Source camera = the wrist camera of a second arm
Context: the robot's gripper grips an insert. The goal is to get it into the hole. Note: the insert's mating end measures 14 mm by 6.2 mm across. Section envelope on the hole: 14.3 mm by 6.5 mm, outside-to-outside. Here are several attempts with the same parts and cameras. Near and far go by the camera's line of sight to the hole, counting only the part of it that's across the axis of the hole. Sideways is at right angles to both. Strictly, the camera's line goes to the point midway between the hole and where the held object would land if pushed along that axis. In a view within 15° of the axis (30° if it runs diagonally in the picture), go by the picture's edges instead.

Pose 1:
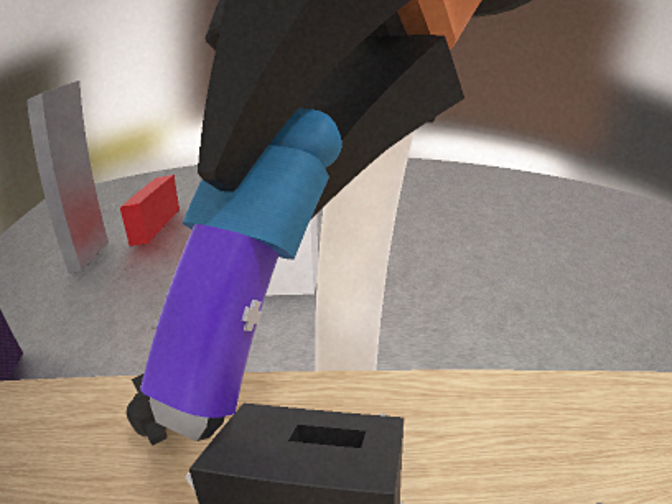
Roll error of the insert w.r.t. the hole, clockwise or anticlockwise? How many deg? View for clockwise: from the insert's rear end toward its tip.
6 degrees clockwise
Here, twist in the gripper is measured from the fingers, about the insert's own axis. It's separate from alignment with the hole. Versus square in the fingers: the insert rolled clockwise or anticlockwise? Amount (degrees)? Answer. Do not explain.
15 degrees anticlockwise
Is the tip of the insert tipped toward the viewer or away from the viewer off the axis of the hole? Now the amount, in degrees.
14 degrees toward
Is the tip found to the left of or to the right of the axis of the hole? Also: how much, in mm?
28.2 mm left
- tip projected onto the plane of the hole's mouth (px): (186, 447)

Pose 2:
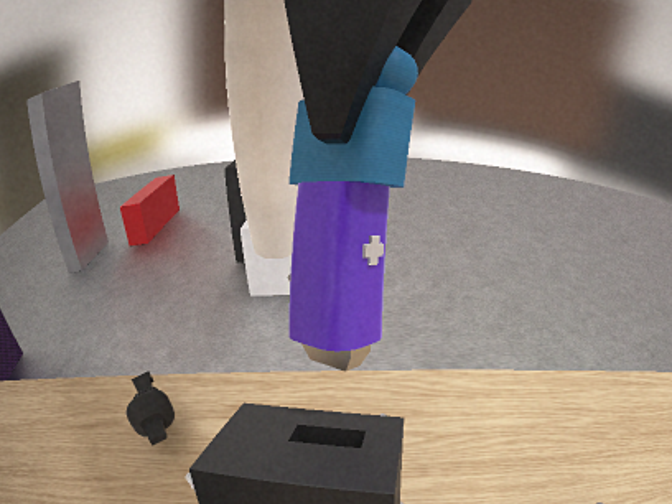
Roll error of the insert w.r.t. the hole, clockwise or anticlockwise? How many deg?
30 degrees clockwise
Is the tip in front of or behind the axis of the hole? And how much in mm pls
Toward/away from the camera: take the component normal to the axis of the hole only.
11.2 mm behind
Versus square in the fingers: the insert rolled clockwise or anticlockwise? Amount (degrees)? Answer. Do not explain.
28 degrees clockwise
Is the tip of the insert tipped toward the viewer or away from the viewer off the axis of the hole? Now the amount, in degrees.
0 degrees
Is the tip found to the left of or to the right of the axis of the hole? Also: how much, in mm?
1.7 mm right
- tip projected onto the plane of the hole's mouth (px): (335, 409)

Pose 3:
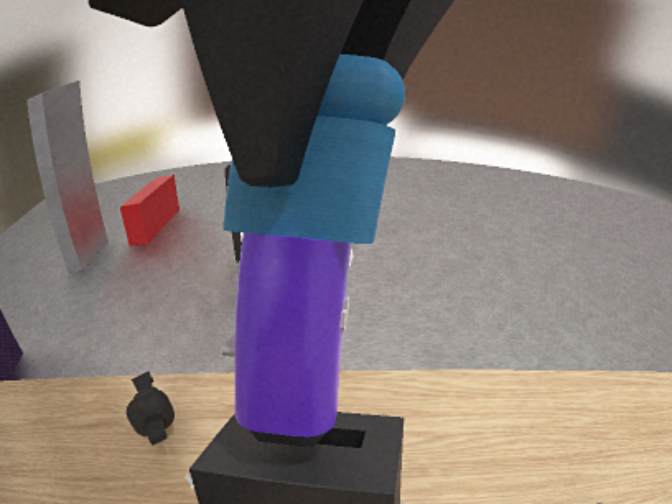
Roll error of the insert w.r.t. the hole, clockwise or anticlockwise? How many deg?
6 degrees anticlockwise
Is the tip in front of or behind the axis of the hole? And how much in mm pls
3.8 mm in front
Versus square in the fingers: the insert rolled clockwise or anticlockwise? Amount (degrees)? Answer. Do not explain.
15 degrees anticlockwise
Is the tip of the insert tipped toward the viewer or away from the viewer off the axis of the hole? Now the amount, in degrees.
3 degrees away
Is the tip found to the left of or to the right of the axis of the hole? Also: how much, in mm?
7.6 mm left
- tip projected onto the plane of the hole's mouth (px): (288, 449)

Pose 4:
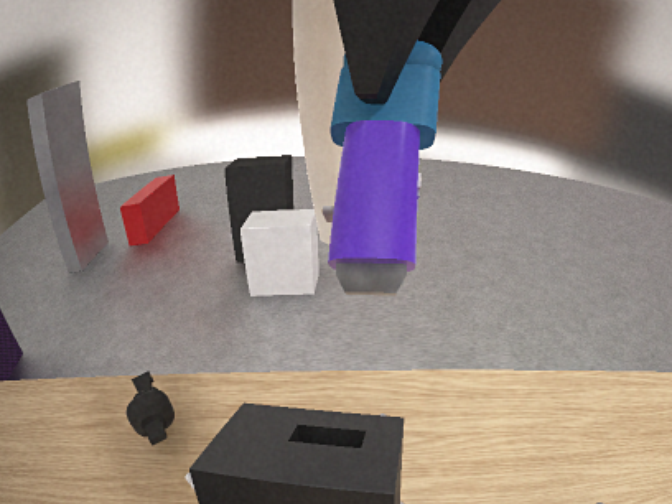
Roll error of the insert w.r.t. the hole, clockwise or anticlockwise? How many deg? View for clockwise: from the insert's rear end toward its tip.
5 degrees anticlockwise
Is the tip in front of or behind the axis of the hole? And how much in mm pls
13.3 mm behind
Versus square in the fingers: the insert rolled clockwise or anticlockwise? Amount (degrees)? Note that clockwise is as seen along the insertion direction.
18 degrees anticlockwise
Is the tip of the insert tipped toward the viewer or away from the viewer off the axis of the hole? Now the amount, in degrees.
18 degrees toward
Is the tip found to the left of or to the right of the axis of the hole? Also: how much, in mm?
8.2 mm right
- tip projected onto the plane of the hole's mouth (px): (366, 404)

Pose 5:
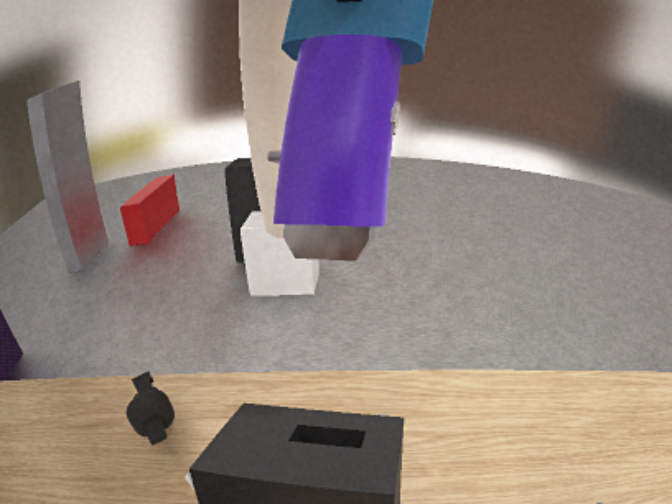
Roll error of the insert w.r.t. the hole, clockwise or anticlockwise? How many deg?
0 degrees
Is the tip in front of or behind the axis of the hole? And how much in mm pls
0.0 mm
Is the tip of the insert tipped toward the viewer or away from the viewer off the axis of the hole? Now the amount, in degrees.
0 degrees
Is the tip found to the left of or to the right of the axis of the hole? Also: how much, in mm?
0.0 mm
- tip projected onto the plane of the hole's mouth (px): (327, 436)

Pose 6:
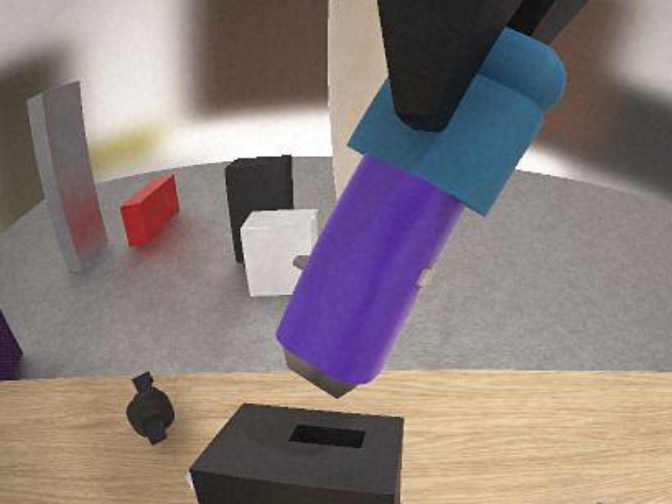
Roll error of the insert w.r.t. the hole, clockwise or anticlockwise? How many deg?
13 degrees clockwise
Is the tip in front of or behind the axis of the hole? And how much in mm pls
4.7 mm in front
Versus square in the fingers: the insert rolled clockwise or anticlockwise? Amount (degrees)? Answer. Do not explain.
1 degree anticlockwise
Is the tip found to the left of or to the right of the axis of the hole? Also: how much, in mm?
1.4 mm left
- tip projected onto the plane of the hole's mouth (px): (321, 449)

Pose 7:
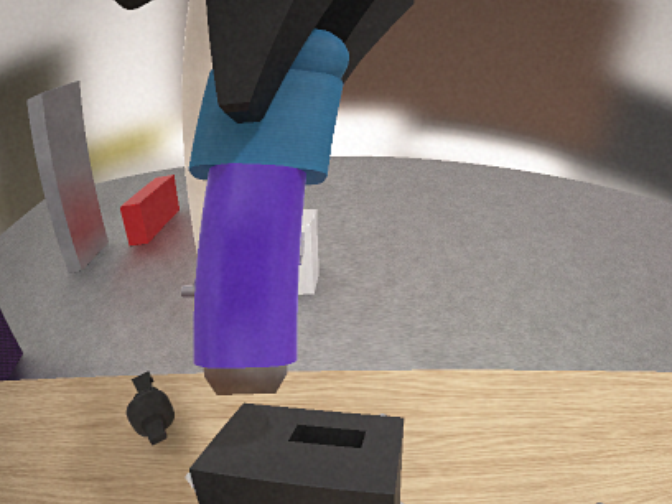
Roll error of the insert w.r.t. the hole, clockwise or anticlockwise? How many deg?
23 degrees anticlockwise
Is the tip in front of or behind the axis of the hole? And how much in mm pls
3.0 mm in front
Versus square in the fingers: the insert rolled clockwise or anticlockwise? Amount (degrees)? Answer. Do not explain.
21 degrees anticlockwise
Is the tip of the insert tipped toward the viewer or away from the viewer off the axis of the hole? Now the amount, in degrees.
8 degrees toward
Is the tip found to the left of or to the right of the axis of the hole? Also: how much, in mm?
14.4 mm left
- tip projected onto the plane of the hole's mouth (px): (254, 450)

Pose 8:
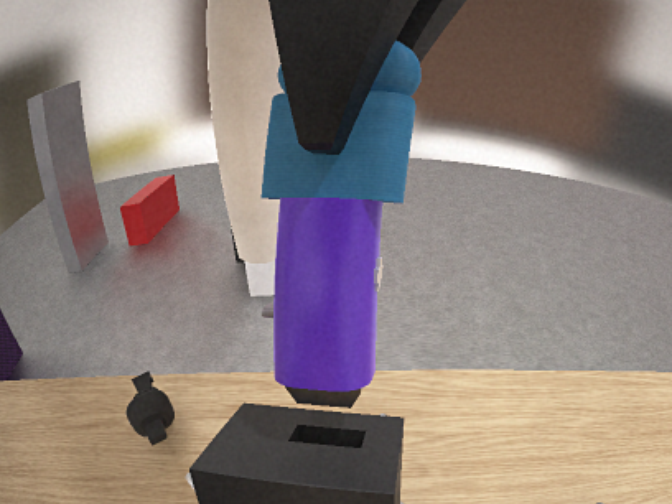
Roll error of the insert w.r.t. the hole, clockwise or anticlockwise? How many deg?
0 degrees
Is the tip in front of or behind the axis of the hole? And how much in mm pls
0.0 mm
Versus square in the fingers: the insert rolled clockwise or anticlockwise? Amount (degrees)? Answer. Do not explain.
0 degrees
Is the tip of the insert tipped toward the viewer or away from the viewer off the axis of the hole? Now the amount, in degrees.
0 degrees
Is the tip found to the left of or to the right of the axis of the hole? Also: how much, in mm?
0.0 mm
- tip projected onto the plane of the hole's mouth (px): (327, 435)
